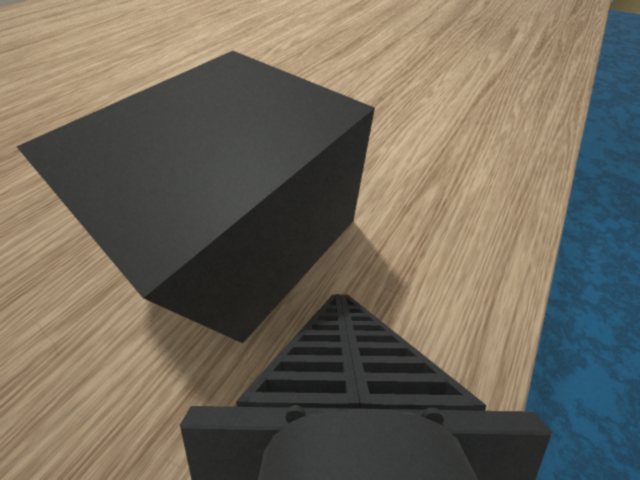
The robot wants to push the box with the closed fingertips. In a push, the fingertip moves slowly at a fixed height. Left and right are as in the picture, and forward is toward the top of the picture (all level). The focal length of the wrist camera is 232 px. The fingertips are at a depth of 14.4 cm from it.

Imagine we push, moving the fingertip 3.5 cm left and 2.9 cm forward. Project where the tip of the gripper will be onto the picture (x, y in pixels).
(287, 257)

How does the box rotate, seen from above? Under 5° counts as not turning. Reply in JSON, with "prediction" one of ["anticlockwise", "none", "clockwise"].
{"prediction": "none"}
